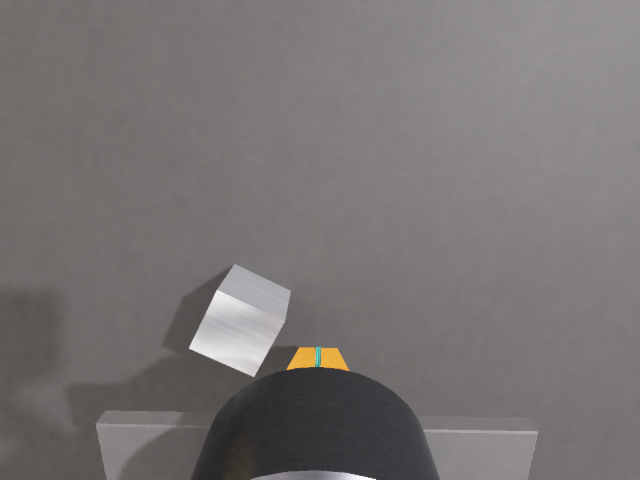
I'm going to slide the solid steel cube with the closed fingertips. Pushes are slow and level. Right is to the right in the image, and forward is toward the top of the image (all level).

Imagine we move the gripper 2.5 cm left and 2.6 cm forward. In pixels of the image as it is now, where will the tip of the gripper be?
(257, 296)

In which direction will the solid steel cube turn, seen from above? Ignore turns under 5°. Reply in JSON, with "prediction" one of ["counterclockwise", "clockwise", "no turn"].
{"prediction": "counterclockwise"}
